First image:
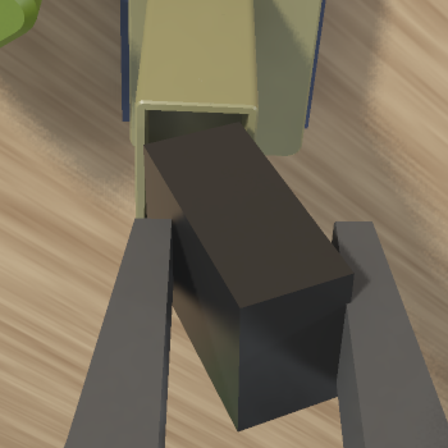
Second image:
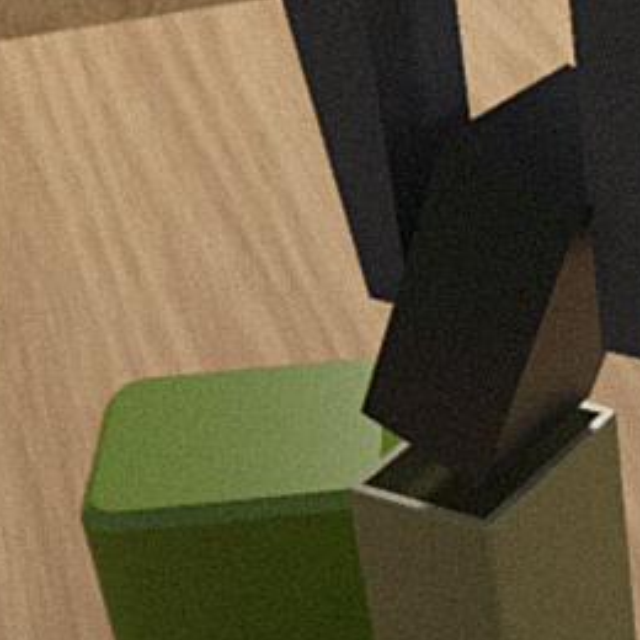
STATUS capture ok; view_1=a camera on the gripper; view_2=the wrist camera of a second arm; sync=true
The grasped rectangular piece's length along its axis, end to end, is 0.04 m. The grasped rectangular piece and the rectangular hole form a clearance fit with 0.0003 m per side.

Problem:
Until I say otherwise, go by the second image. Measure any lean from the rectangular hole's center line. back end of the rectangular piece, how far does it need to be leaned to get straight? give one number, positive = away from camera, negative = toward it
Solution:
+11°
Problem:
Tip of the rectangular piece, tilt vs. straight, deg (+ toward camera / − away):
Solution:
-11°
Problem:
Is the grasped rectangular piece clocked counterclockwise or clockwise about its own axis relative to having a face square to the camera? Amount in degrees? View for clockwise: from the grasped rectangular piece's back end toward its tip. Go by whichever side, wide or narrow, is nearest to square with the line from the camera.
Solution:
clockwise, 21°
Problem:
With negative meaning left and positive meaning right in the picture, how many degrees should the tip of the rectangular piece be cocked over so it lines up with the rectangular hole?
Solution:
21°
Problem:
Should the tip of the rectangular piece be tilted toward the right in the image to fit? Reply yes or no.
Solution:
yes
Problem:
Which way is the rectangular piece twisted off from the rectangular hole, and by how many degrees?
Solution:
Counterclockwise, 2°
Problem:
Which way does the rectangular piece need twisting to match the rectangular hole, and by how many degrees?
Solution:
Clockwise, 2°
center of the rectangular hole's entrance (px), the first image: [194, 169]
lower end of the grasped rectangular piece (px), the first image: [193, 193]
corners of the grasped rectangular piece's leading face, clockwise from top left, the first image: [143, 144], [239, 121], [237, 236], [149, 261]
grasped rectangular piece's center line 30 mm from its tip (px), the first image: [264, 308]
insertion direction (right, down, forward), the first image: [0.00, -0.63, 0.78]
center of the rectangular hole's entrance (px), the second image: [484, 447]
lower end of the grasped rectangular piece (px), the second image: [479, 404]
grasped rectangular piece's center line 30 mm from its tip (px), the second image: [547, 209]
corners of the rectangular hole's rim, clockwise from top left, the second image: [361, 484], [485, 382], [602, 412], [484, 520]
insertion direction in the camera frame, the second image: [0.03, 0.81, 0.59]
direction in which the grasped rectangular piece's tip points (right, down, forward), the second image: [-0.36, 0.69, 0.63]
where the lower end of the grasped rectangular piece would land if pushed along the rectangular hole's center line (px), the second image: [484, 447]
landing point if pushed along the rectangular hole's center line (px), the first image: [194, 169]
